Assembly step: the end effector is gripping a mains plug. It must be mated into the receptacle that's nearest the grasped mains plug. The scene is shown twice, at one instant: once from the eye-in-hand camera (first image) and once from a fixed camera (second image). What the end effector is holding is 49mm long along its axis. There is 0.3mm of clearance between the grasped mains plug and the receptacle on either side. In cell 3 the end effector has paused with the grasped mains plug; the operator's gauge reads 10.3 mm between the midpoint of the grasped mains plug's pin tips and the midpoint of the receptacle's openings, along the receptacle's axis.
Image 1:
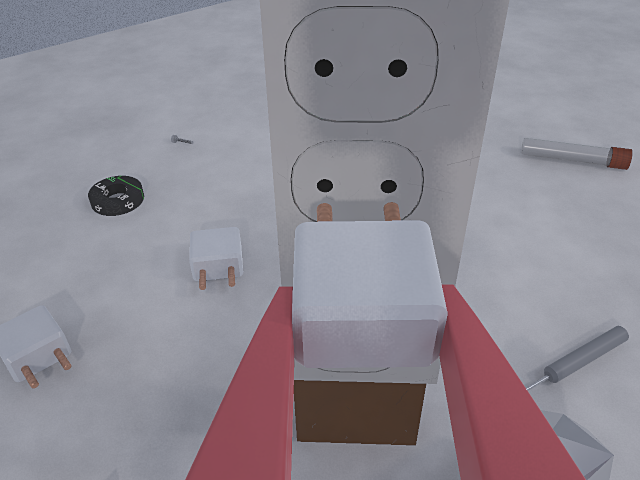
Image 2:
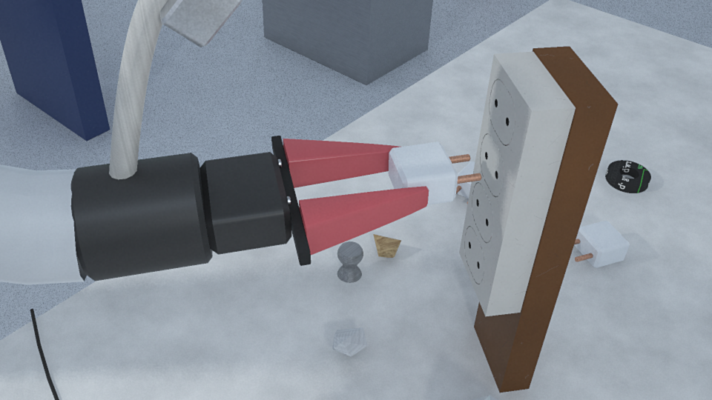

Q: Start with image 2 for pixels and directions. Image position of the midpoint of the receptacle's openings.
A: (491, 165)
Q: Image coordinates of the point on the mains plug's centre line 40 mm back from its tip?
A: (409, 176)
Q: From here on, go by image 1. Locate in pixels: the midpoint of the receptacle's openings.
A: (356, 186)
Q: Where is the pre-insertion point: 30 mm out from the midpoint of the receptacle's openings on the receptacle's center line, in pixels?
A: (357, 253)
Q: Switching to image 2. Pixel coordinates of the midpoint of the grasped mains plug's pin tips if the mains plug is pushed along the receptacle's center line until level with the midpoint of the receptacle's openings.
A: (491, 165)
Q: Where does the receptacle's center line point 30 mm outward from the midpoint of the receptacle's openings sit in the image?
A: (442, 169)
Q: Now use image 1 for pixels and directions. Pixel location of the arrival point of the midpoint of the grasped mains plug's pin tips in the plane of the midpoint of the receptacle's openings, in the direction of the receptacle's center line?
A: (357, 186)
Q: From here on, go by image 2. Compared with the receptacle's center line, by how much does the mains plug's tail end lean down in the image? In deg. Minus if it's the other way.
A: +3.4
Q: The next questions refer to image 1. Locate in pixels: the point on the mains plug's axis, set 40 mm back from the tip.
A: (366, 315)
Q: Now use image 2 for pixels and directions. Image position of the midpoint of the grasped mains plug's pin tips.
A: (474, 166)
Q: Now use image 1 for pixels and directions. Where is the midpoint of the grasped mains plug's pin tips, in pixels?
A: (357, 207)
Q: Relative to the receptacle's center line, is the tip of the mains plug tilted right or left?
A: left
